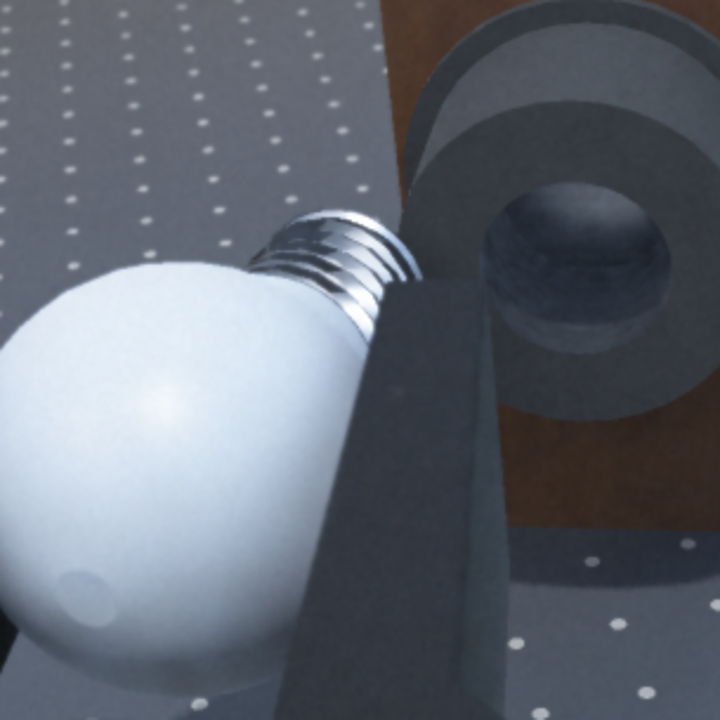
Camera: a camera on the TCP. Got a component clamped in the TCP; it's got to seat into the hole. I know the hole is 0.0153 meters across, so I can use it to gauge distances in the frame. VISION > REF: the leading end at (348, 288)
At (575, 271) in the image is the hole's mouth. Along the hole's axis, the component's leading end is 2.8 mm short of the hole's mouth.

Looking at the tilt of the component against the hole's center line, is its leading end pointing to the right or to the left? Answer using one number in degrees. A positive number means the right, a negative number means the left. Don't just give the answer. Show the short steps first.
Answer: Leading end at (348, 288)
30 mm back along its center line: (190, 475)
If it were straight, that would be at (259, 520)
The difference has a component of 77.3 px to the left
At about 15.67 px/mm, that's 77.3 / 15.67 = 4.9 mm
Its tail end leans asin(4.9 / 30) = 9° that way, so its leading end points to the right
So: 9
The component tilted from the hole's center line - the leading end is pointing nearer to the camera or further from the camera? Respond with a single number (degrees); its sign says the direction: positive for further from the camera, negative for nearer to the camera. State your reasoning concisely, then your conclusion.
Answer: Leading end at (348, 288)
30 mm back along its center line: (190, 475)
If it were straight, that would be at (259, 520)
The difference has a component of 19.6 px nearer to the camera
At about 11.93 px/mm, that's 19.6 / 11.93 = 1.6 mm
Its tail end leans asin(1.6 / 30) = 3° that way, so its leading end points further from the camera
So: 3
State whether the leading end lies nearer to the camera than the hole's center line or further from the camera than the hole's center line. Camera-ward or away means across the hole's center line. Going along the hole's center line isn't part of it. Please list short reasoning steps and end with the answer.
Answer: Leading end at (348, 288), hole at (575, 271)
Gap along the axis ≈ 2.8 mm
Pushed straight in, it lands at (354, 270)
Its miss has a component of 62.2 px further from the camera
Scale that way ≈ 10.96 px/mm
Offset = 62.2 / 10.96 = 5.7 mm
So: Further
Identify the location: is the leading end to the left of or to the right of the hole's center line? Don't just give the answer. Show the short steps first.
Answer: Leading end at (348, 288), hole at (575, 271)
Gap along the axis ≈ 2.8 mm
Pushed straight in, it lands at (354, 270)
Its miss has a component of 212.1 px to the left
Scale that way ≈ 12.68 px/mm
Offset = 212.1 / 12.68 = 16.7 mm
So: Left
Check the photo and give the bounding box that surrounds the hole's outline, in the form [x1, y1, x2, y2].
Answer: [479, 183, 671, 353]
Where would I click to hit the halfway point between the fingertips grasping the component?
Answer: (204, 435)
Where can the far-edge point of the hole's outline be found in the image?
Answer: (549, 349)
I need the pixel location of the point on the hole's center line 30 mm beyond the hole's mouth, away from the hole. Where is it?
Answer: (533, 498)
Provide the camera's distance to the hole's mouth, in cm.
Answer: 13.8 cm
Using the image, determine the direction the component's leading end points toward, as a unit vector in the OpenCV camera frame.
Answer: [0.24, -0.51, 0.82]
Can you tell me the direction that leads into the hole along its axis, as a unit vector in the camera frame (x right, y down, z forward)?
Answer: [0.10, -0.61, 0.79]
